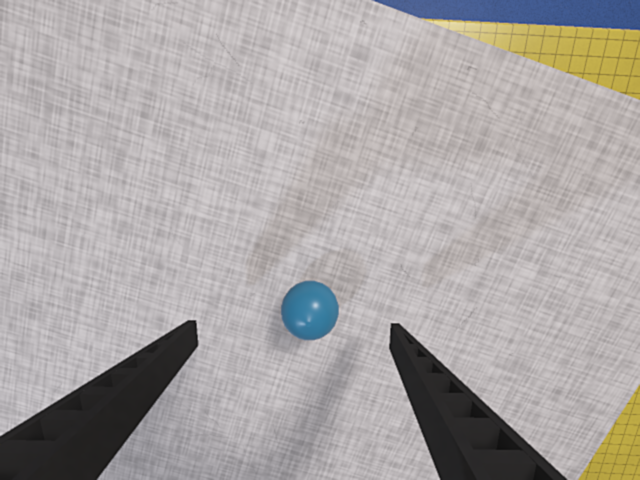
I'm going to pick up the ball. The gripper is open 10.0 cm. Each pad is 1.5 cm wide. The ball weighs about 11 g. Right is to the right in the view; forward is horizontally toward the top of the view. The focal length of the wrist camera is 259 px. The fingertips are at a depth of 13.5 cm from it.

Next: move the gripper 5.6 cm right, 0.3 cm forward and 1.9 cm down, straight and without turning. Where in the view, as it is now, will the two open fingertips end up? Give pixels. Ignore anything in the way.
[306, 311] and [477, 313]

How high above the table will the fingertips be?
1.3 cm

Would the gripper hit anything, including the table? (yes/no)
yes

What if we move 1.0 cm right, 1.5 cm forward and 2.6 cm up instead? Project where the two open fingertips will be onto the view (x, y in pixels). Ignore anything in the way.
[187, 333] and [431, 337]

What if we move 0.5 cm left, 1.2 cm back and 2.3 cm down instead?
[208, 330] and [370, 332]

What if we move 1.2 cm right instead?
[220, 333] and [412, 335]

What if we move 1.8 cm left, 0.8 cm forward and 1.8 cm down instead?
[180, 303] and [352, 306]

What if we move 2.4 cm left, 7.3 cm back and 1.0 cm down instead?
[177, 432] and [340, 435]

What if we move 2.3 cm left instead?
[153, 332] and [344, 335]
